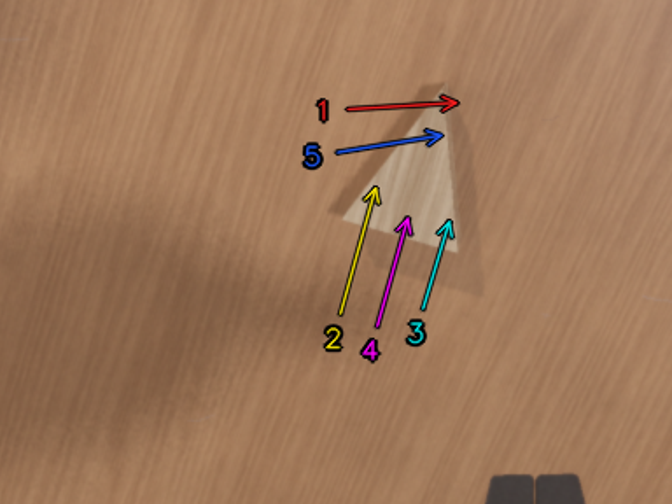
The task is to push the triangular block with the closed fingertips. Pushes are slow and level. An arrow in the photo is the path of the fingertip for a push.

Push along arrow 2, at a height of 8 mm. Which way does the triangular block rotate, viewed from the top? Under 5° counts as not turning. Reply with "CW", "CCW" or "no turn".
CW

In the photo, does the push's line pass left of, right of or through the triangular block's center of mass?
Left of it

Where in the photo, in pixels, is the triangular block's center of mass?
[416, 182]

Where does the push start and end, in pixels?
From [340, 314] to [375, 188]
